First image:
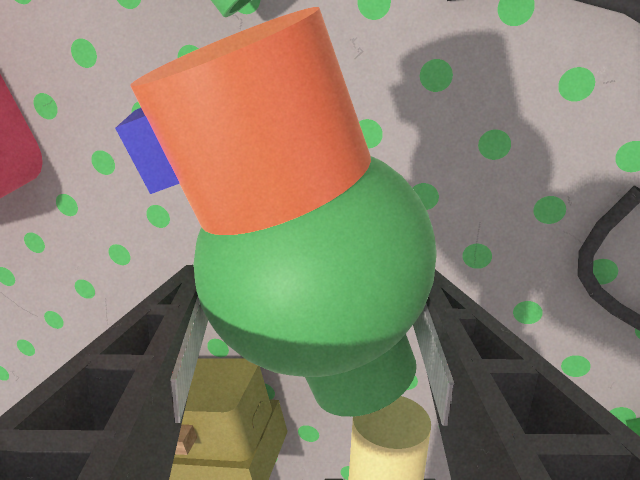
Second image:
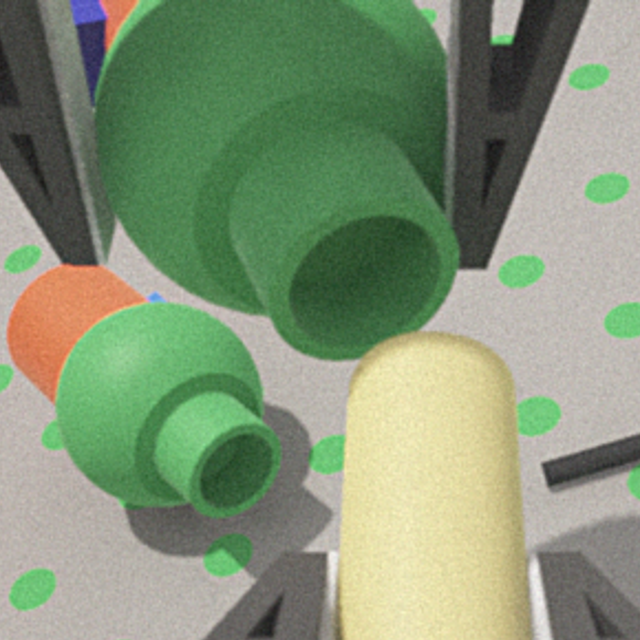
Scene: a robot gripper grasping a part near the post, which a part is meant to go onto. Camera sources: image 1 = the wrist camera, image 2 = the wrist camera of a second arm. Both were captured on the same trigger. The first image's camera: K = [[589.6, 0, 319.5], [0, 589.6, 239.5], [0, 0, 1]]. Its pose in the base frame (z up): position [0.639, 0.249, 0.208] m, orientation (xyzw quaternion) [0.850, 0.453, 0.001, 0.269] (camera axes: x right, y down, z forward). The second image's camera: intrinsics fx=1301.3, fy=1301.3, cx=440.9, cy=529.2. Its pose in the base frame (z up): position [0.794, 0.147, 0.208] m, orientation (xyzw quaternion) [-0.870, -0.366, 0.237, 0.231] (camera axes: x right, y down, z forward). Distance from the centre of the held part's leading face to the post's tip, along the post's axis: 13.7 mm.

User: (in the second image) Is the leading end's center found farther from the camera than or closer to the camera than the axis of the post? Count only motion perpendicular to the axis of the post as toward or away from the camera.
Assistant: closer
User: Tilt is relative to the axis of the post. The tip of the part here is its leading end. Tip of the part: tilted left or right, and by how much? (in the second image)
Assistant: Right by 22.0°
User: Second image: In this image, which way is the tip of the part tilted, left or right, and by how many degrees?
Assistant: Right, 22.0 degrees
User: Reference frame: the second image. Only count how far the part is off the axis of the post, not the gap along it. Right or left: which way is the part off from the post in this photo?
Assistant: It's off to the left.
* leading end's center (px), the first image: (364, 377)
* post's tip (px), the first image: (391, 419)
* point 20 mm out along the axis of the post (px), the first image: (399, 343)
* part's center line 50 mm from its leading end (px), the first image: (270, 154)
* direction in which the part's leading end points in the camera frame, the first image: [0.35, 0.84, 0.41]
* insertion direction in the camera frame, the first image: [-0.03, 0.90, 0.43]
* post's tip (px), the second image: (432, 394)
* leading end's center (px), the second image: (366, 284)
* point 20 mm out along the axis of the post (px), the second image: (431, 268)
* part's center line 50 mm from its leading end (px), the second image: (231, 48)
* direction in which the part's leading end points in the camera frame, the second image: [0.38, 0.72, -0.58]
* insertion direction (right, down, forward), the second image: [0.01, 0.77, -0.64]
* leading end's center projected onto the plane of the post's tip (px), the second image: (362, 372)
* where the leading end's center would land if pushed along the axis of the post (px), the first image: (360, 429)
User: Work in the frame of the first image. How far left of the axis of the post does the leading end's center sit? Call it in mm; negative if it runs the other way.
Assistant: 6
